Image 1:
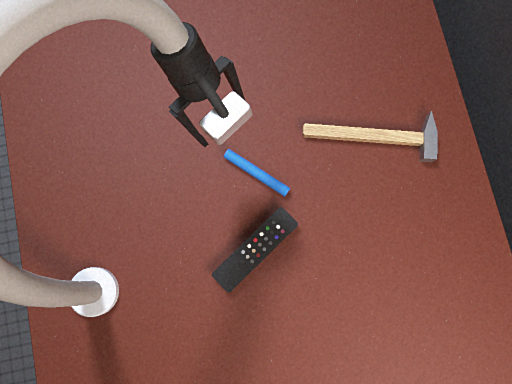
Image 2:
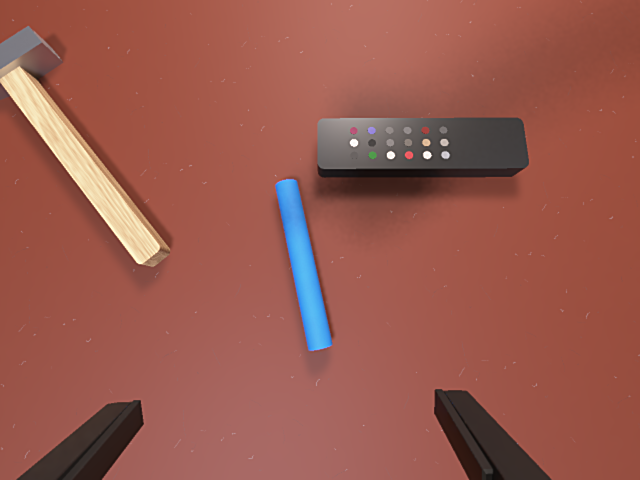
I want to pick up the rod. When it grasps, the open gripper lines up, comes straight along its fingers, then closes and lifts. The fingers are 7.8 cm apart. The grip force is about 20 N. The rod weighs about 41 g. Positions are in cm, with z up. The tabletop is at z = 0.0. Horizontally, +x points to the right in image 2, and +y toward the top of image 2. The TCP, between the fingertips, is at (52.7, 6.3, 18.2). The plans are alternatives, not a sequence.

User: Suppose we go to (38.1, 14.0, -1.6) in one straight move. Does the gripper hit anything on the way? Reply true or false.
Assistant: true

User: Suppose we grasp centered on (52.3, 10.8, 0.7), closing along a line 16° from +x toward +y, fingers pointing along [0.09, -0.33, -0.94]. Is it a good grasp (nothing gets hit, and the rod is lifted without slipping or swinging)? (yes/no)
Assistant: yes

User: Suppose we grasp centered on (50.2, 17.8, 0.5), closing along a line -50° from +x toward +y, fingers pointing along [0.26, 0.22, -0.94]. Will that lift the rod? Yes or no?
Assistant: No

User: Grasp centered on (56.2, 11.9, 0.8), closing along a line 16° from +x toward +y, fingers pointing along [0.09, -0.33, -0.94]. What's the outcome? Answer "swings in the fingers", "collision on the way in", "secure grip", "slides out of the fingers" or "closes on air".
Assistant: collision on the way in

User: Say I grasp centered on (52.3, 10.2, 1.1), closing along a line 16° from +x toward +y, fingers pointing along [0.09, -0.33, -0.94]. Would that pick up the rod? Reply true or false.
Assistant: true

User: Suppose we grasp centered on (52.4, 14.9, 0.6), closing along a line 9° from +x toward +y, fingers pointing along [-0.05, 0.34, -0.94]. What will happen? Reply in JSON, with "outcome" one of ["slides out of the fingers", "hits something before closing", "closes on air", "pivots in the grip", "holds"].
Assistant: {"outcome": "holds"}

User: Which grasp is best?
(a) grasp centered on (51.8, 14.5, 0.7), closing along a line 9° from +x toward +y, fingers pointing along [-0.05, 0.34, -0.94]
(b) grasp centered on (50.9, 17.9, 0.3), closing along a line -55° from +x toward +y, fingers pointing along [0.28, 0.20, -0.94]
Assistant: (a)

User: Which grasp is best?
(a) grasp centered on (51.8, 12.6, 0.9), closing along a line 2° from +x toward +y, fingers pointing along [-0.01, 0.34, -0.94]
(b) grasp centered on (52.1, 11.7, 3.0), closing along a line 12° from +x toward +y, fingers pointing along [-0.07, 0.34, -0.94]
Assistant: (a)

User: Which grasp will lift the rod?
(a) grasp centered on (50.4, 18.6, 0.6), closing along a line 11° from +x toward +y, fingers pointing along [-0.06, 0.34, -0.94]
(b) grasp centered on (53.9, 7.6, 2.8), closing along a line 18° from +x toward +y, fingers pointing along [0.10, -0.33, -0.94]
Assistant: (a)
